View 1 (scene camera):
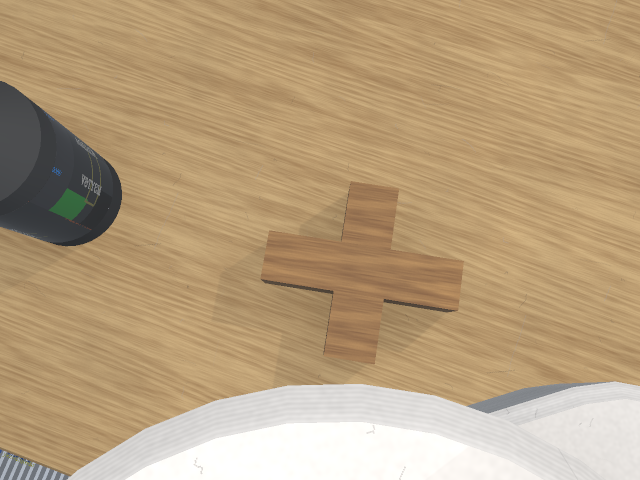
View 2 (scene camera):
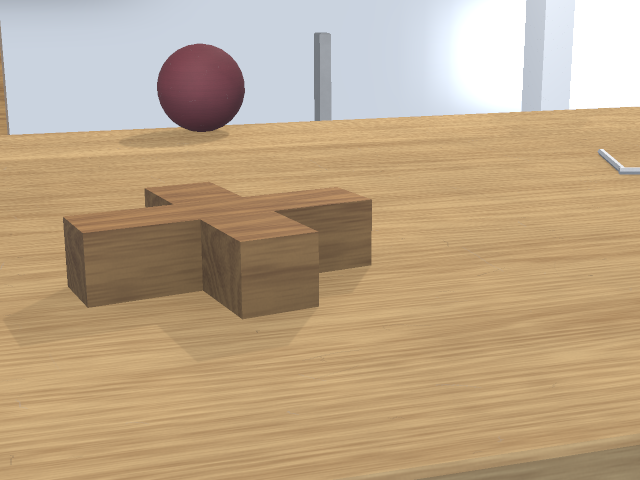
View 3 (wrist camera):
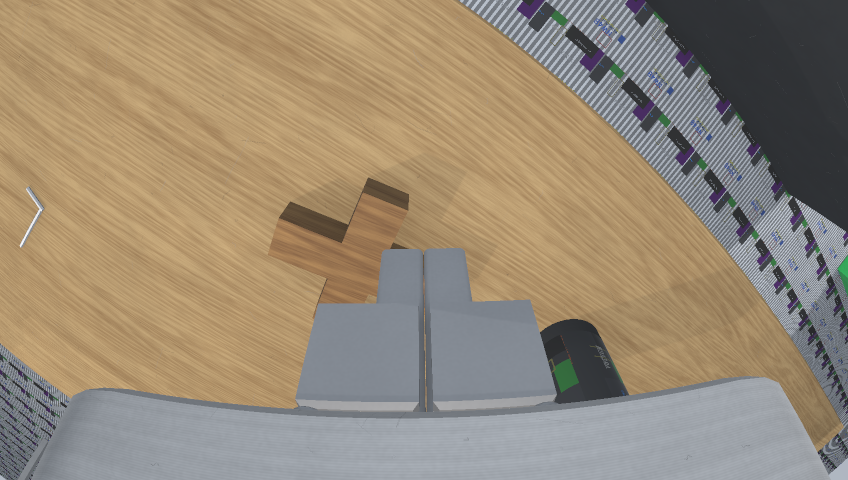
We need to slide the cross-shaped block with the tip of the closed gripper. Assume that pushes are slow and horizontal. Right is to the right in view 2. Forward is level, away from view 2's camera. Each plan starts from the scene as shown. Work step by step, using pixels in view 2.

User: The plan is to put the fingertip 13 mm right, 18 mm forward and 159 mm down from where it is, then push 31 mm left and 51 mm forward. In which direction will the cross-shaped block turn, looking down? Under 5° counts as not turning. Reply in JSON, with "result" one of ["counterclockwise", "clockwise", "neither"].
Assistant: Center of mass: (223, 241)
Path: (363, 308) to (273, 265)
Looking along the push, its line passes 9 mm right of the center of mass.
Pushing on the right turns it counterclockwise.
Answer: {"result": "counterclockwise"}

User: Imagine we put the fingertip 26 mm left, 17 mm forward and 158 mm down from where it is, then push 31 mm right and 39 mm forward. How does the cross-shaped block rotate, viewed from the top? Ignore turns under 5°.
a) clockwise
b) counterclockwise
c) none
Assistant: Center of mass: (223, 241)
Path: (241, 306) to (335, 271)
Looking along the push, its line passes 50 mm right of the center of mass.
Pushing on the right turns it counterclockwise.
Answer: b

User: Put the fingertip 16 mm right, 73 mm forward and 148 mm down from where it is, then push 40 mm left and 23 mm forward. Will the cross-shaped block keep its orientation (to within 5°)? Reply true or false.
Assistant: Center of mass: (223, 241)
Path: (363, 234) to (260, 220)
Looking along the push, its line passes 18 mm right of the center of mass.
Pushing on the right turns it counterclockwise.
Answer: false
